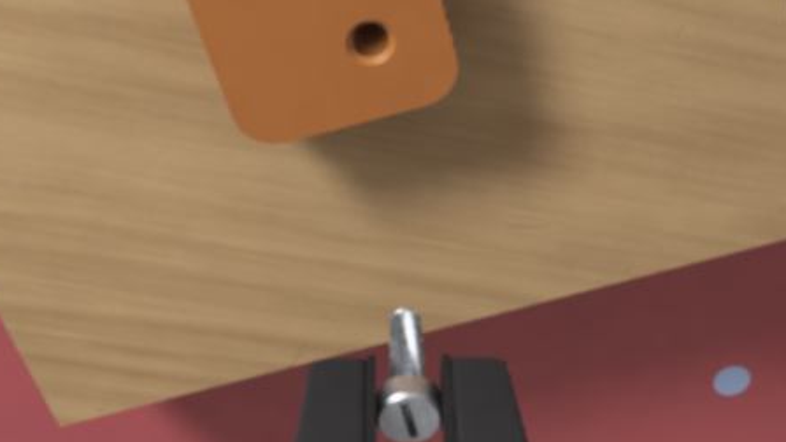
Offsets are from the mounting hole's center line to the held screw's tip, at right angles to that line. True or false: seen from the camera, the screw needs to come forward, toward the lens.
True
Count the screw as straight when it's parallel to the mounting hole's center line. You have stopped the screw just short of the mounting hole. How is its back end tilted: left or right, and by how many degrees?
Left, 3°
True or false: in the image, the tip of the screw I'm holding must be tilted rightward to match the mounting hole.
False
